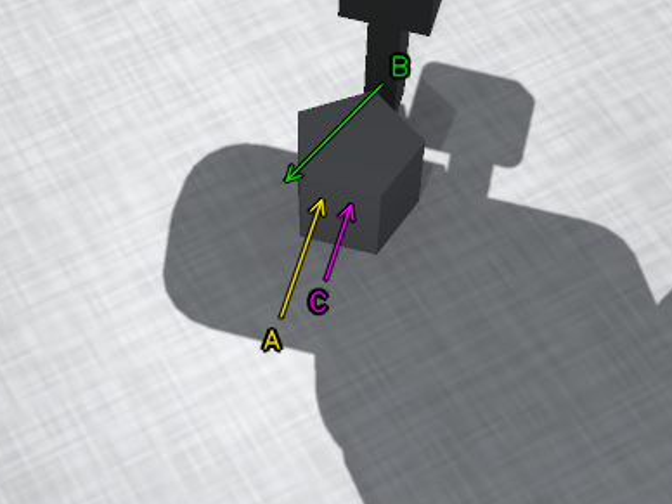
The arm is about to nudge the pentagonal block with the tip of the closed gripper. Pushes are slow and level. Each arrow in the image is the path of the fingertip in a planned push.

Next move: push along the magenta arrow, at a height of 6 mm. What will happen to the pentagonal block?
It slides along with almost no turn.
